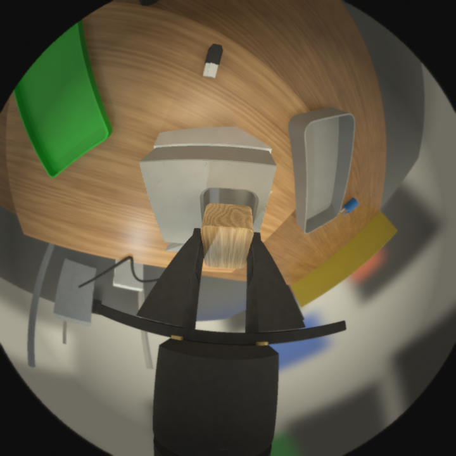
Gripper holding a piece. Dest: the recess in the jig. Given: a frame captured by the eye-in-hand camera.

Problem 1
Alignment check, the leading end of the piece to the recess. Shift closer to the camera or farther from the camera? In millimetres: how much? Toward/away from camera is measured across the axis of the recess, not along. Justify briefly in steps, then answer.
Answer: Leading end at (227, 227), recess at (227, 219)
Gap along the axis ≈ 8.9 mm
Pushed straight in, it lands at (228, 219)
Its miss has a component of 0.1 px farther from the camera
Scale that way ≈ 0.98 px/mm
Offset = 0.1 / 0.98 = 0.1 mm
Final answer: closer, 0.1 mm

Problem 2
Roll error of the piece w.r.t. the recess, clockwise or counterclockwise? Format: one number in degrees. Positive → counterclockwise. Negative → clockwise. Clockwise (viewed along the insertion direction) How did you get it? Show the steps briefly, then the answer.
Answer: Across its leading end, its midline runs from (207, 226) to (246, 229)
Matched to the recess, that would run from (207, 226) to (246, 229)
So it's rolled about 0°
Final answer: 0

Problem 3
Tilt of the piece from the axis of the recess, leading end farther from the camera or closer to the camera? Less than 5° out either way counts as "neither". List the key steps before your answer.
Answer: If it were straight, the piece would be seen about 46° from end-on
It's seen about 47° from end-on
Its back end leans 47 - 46 = 1° farther from the camera, so its leading end points closer to the camera
Final answer: neither
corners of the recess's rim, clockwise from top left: (202, 189), (257, 193), (247, 241), (205, 238)
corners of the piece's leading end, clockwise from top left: (206, 202), (251, 206), (243, 246), (209, 244)
